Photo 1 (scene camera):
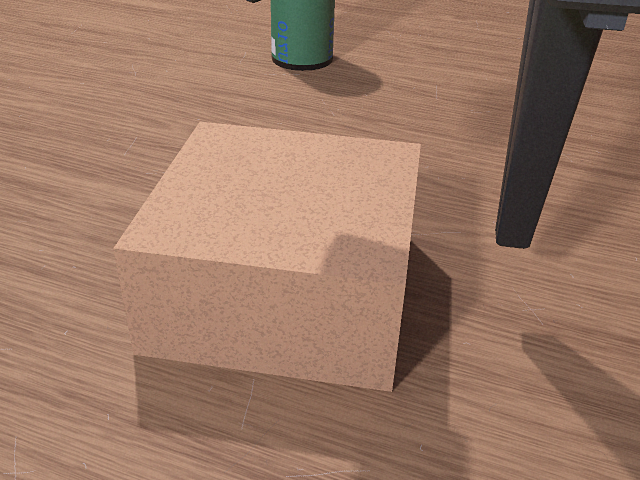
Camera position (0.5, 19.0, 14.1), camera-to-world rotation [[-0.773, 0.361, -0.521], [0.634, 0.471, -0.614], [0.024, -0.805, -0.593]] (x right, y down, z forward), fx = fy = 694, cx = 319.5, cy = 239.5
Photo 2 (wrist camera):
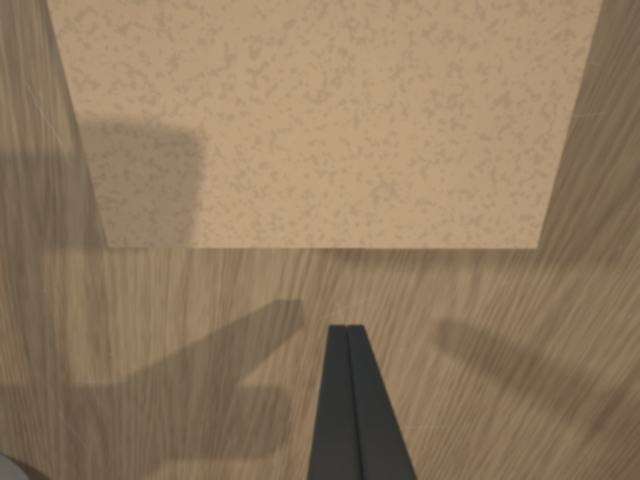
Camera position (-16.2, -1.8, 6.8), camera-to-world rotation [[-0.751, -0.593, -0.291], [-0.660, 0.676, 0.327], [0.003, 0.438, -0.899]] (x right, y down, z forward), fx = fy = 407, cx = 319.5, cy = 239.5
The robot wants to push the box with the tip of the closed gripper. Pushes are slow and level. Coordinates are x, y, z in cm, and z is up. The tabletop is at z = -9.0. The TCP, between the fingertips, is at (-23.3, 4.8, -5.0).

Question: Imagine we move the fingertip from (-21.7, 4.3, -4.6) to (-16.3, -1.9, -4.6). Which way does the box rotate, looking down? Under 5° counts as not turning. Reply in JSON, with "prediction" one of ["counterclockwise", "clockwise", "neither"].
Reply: {"prediction": "neither"}
